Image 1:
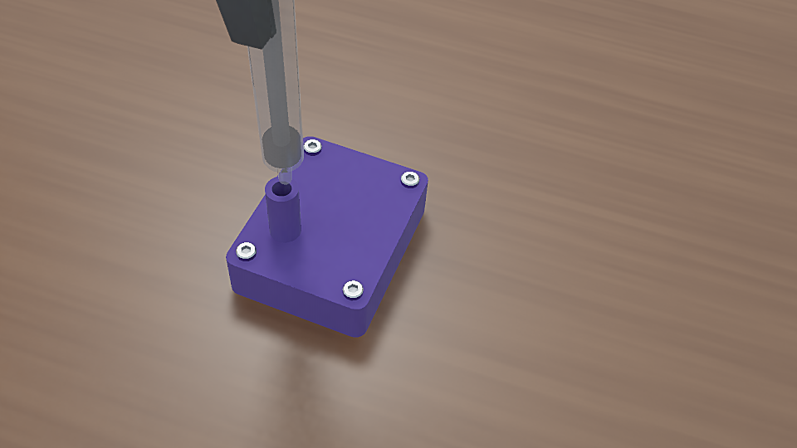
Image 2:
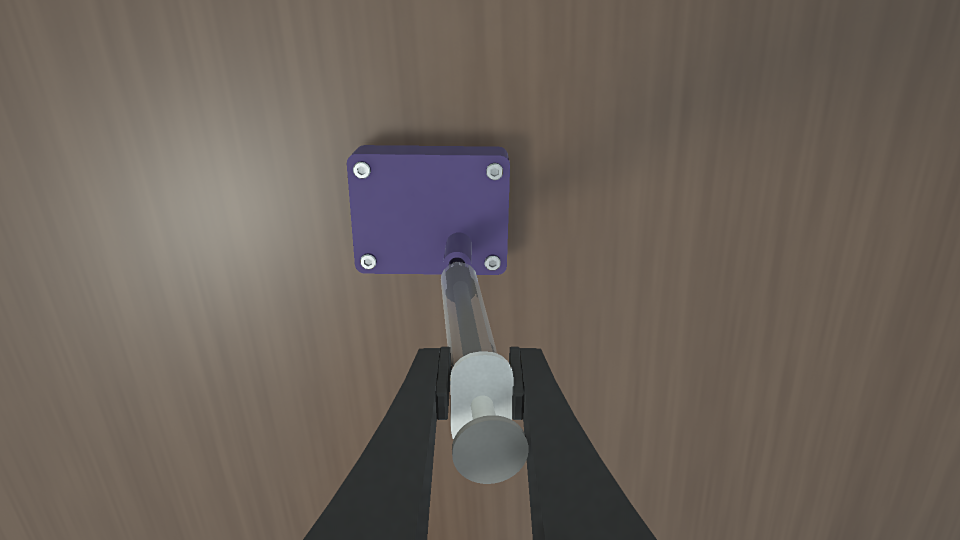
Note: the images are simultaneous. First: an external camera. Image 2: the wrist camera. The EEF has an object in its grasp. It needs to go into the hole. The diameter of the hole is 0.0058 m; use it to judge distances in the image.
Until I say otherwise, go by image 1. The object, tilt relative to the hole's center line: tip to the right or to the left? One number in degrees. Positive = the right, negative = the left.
0
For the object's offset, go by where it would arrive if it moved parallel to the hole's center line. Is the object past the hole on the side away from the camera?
No
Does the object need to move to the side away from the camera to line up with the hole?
Yes
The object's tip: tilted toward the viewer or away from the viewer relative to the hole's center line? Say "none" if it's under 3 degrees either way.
away
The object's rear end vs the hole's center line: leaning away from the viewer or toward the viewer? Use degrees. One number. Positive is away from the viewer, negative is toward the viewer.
-6
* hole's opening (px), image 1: (281, 188)
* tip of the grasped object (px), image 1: (285, 179)
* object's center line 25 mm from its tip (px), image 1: (280, 125)
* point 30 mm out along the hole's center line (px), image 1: (275, 115)
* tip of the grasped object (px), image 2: (456, 266)
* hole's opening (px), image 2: (457, 265)
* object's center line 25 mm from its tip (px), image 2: (461, 295)
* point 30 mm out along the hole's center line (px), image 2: (453, 304)
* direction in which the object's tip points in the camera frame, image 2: [-0.10, -0.35, 0.93]
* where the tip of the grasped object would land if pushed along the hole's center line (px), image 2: (457, 261)
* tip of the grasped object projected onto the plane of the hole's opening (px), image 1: (286, 190)
